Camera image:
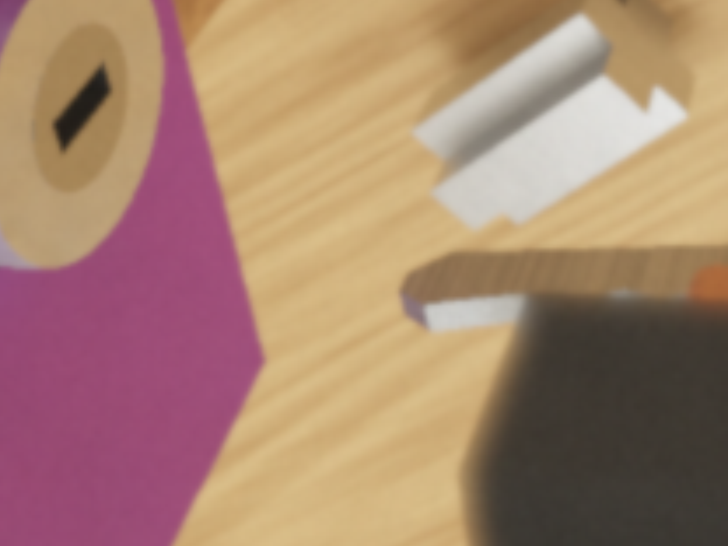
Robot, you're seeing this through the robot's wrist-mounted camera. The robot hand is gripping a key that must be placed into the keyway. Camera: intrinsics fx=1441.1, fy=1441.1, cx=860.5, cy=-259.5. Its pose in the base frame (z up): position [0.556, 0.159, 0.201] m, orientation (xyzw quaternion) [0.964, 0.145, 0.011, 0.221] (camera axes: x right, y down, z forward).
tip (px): (405, 294)
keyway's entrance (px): (82, 106)
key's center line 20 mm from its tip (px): (633, 288)
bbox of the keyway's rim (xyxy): [51, 60, 112, 156]
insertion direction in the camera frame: [-1.00, -0.01, 0.04]
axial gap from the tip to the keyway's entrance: 23.4 mm
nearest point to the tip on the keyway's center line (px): (368, 113)
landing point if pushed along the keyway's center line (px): (139, 286)
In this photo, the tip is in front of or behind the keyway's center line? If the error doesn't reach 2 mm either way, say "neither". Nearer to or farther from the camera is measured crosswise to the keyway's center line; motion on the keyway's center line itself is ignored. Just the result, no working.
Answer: behind
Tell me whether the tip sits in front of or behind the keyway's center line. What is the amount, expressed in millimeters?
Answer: behind, 14.0 mm
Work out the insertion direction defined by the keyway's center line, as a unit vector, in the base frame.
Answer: [-0.96, -0.29, 0.00]
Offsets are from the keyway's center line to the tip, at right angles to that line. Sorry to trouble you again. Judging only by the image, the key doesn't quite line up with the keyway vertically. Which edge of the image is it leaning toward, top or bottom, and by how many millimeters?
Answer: Bottom, 14.1 mm
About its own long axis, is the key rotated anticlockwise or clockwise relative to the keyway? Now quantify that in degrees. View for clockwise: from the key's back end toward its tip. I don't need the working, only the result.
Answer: clockwise, 5°
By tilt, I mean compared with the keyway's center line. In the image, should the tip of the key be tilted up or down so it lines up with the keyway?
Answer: up
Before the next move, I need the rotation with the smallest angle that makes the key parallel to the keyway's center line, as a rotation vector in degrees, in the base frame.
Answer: [0, 1, -5]
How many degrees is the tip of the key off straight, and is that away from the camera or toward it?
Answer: 4°, away from the camera
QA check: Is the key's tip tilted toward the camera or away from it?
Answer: The tip is tilted 4° away from the camera.
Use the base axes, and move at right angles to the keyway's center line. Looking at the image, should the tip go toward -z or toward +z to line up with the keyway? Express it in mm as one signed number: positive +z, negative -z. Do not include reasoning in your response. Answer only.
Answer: 0.3
